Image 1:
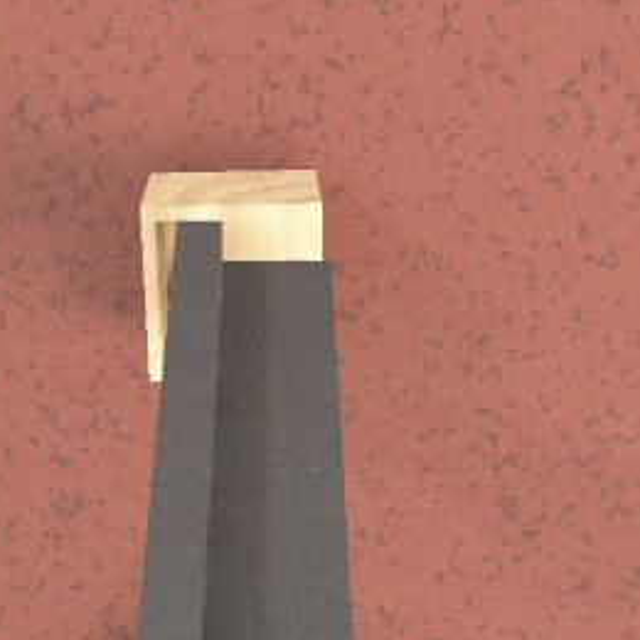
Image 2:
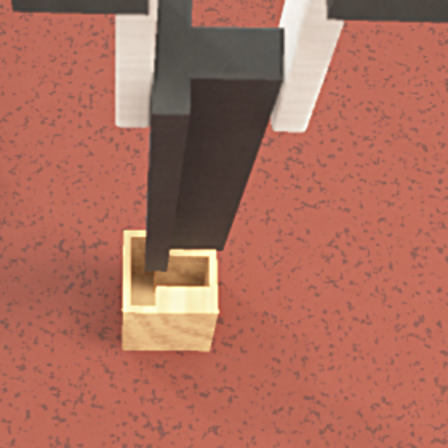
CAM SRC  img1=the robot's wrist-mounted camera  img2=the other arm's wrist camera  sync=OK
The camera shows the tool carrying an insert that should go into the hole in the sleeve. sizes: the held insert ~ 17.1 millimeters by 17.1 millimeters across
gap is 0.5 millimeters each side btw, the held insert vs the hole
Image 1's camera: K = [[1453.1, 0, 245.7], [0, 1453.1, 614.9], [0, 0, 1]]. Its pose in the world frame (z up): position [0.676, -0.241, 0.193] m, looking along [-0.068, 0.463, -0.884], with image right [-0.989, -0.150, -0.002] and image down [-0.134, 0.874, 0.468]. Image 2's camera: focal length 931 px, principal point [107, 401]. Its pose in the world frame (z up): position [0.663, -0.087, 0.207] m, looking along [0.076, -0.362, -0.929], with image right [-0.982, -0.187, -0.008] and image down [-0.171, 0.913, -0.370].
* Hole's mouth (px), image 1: [233, 295]
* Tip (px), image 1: [254, 286]
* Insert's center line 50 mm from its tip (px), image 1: [250, 583]
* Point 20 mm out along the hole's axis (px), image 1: [231, 345]
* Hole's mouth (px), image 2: [170, 271]
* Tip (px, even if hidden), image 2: [184, 234]
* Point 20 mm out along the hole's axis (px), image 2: [175, 223]
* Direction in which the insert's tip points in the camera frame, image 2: [0.03, 0.11, 0.99]
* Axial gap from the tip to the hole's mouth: 10 mm
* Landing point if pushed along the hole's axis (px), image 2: [181, 257]
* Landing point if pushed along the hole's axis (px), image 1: [254, 264]

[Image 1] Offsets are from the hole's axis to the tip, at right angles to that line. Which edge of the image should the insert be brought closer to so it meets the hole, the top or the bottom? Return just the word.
bottom

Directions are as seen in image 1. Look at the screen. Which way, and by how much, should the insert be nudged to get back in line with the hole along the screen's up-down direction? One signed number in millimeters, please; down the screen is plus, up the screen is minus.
+4 mm

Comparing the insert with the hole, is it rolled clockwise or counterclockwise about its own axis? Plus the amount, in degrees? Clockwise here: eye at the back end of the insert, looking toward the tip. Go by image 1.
Clockwise, 1 degree

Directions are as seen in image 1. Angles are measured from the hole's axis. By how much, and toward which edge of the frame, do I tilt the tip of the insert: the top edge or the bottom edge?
16° toward the bottom edge
